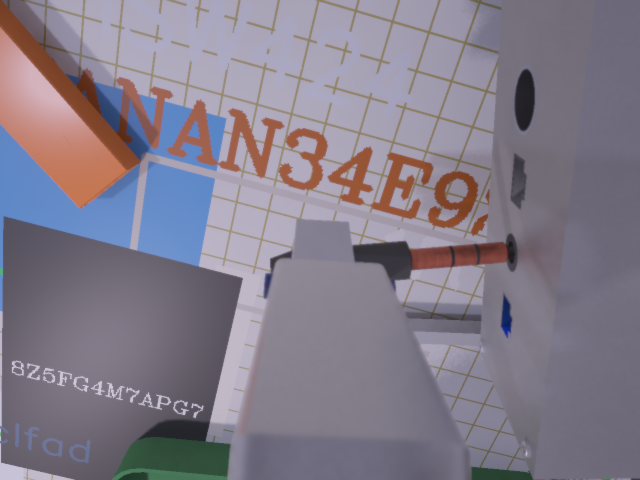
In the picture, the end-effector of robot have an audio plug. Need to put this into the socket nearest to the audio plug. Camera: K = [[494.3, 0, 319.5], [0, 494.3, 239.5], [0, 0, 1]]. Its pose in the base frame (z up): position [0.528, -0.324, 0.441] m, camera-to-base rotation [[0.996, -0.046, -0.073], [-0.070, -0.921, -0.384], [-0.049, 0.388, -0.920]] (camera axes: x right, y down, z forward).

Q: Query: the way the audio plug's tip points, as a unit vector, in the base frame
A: [0.99, -0.02, -0.13]
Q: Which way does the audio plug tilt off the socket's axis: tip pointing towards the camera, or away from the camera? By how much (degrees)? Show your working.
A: If it were straight, the audio plug would be seen about 74° from end-on
It's seen about 66° from end-on
Its back end leans 74 - 66 = 8° towards the camera, so its tip points away from the camera
Answer: Away, 8 degrees
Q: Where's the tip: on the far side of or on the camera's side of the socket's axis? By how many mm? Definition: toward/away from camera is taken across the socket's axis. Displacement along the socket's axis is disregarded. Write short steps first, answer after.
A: Tip at (506, 252), socket at (511, 252)
Gap along the axis ≈ 1.7 mm
Pushed straight in, it lands at (511, 251)
Its miss has a component of 0.5 px towards the camera
Scale that way ≈ 1.05 px/mm
Offset = 0.5 / 1.05 = 0.5 mm
Answer: Camera's side, 0.5 mm
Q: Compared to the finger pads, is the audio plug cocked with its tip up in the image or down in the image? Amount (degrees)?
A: Up, 6 degrees
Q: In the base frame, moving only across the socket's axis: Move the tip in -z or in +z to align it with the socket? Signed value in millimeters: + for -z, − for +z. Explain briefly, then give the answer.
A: Move down in the image ≈ 0.2 mm, along [0.00, -0.91, 0.42]
Move away from the camera ≈ 0.5 mm, along [0.00, -0.42, -0.91]
z: 0.2 × 0.42 + 0.5 × -0.91 = -0.4 mm
Answer: 0.4
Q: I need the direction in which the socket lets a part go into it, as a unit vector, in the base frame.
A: [1.00, 0.00, 0.00]
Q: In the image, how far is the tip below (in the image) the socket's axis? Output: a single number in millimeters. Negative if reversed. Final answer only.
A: -0.2
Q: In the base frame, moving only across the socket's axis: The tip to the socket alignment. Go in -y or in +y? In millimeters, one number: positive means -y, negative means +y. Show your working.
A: Move down in the image ≈ 0.2 mm, along [0.00, -0.91, 0.42]
Move away from the camera ≈ 0.5 mm, along [0.00, -0.42, -0.91]
y: 0.2 × -0.91 + 0.5 × -0.42 = -0.4 mm
Answer: 0.4
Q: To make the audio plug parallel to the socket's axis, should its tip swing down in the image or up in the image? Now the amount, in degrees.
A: Down, 2 degrees
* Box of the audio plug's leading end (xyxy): [502, 244, 509, 259]
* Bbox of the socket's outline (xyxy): [507, 241, 514, 263]
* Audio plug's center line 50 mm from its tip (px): (339, 265)
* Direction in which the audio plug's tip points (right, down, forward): [1.00, -0.08, 0.06]
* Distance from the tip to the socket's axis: 0.6 mm
